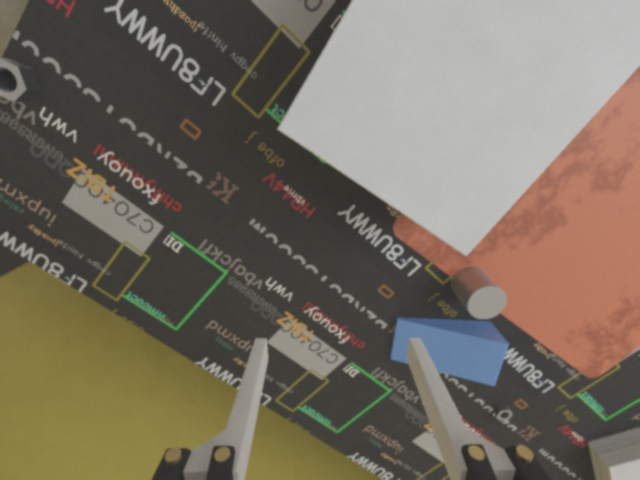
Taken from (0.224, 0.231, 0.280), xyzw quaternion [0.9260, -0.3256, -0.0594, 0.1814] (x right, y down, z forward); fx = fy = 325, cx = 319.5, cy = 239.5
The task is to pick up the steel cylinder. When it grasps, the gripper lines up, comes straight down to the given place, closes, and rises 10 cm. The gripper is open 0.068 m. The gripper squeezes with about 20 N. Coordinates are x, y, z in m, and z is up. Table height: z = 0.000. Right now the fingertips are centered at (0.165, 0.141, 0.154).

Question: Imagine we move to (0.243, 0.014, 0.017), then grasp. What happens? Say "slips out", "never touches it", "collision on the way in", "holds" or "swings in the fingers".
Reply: holds

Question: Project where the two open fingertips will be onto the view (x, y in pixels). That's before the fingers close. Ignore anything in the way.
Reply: (442, 291) and (514, 291)
